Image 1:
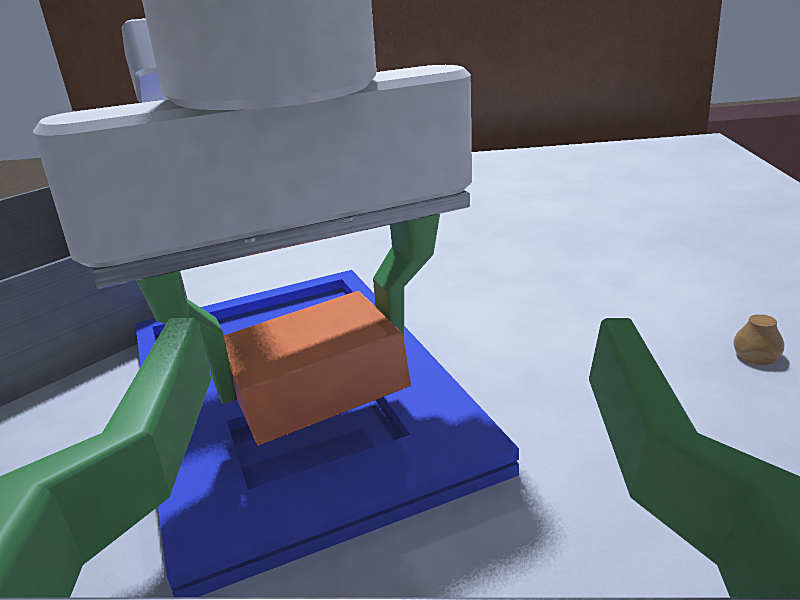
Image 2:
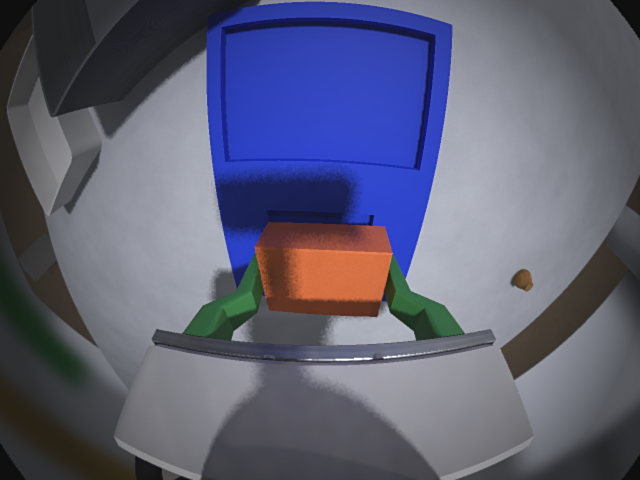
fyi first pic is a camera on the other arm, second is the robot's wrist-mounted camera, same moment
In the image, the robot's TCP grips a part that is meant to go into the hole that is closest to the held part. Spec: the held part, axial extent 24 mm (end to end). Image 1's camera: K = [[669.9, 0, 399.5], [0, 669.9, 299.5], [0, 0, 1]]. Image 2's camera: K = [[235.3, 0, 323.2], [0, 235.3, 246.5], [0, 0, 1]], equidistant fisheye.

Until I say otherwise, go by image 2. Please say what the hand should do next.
Tilt the part's back end 2.9° right, pivoting on its leading end. Twist it 2.3° clockwise, as seen from its back end. Shift the part 5 mm left and 3 mm away from the camera. Then slide it straight in.
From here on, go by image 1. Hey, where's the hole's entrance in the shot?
(315, 427)
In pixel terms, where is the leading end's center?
(318, 387)
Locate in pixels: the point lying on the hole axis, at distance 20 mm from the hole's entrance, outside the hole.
(307, 385)
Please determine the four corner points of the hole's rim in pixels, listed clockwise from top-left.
(226, 420), (369, 377), (410, 434), (247, 489)
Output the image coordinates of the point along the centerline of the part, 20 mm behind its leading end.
(308, 344)
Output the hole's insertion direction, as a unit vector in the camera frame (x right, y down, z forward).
[0.09, 0.89, 0.45]
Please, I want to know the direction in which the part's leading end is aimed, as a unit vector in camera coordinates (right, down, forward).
[0.14, 0.88, 0.46]
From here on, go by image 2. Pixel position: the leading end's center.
(325, 257)
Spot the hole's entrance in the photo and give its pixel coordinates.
(318, 244)
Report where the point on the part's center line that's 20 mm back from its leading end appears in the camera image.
(322, 281)
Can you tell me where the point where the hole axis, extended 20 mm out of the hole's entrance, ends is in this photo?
(316, 265)
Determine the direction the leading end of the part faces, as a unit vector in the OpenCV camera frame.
[0.08, -0.56, 0.82]
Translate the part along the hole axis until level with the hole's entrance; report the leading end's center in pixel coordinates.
(326, 241)
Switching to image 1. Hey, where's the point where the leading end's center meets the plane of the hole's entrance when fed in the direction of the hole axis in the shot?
(324, 420)
